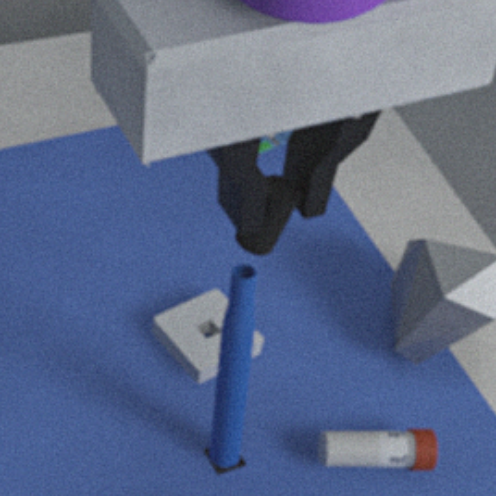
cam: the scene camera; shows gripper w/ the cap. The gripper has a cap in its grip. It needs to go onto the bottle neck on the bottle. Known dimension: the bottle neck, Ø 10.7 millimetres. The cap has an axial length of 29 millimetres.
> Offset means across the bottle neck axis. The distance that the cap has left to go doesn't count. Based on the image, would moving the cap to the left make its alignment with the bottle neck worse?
No
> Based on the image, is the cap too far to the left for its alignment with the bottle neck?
No
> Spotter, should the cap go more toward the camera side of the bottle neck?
Yes
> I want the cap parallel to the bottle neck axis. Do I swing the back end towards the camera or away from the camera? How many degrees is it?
Away, 1°
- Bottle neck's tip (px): (244, 271)
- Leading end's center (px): (253, 241)
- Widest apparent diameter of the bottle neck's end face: 26 px
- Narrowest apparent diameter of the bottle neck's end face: 16 px
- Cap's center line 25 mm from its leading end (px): (277, 195)
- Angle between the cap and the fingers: 16°
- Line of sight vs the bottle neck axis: 51°
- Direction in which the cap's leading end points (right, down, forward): [-0.28, 0.67, 0.69]
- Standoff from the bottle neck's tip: 11.7 mm
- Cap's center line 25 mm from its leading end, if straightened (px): (259, 191)
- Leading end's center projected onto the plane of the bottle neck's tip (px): (251, 264)
